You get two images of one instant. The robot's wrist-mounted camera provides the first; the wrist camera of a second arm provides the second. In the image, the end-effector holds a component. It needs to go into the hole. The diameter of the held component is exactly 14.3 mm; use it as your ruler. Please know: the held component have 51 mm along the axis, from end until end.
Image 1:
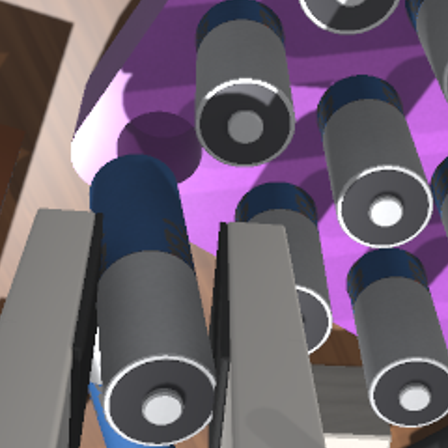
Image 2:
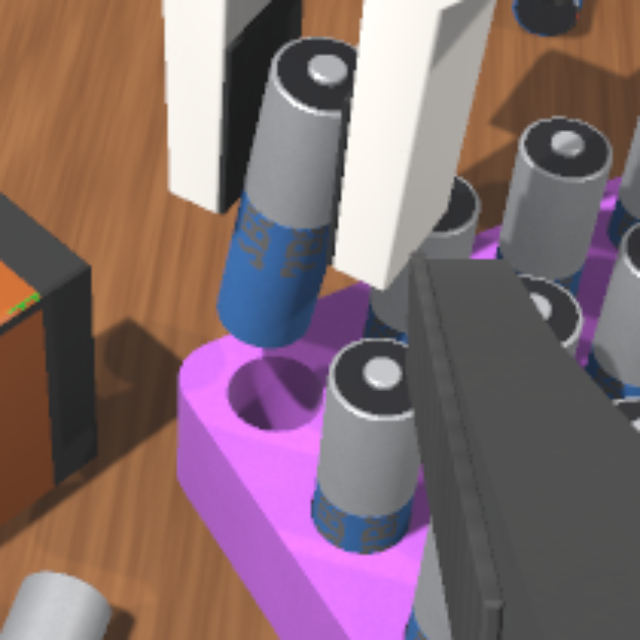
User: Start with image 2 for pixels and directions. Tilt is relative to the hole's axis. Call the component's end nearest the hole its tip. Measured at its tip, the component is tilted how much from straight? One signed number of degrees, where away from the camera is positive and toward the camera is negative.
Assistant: +3°
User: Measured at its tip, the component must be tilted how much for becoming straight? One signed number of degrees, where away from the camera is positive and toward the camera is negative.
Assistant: -3°
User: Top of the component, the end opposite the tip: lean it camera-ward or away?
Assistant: Away
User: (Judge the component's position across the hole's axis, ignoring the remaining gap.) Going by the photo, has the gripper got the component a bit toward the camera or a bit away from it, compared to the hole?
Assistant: A bit away from the camera, 2.3 mm.
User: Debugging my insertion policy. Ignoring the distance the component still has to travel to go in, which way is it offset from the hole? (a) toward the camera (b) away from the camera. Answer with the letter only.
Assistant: b
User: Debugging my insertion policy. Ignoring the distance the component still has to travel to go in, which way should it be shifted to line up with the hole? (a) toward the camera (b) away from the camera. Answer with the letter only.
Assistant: a
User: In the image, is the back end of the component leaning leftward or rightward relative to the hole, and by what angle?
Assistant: Rightward, 7°
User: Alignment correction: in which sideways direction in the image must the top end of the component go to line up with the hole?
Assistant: Left
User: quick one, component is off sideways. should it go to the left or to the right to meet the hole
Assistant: to the right
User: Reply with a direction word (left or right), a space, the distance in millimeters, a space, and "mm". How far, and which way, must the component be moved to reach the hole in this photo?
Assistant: right 2.8 mm
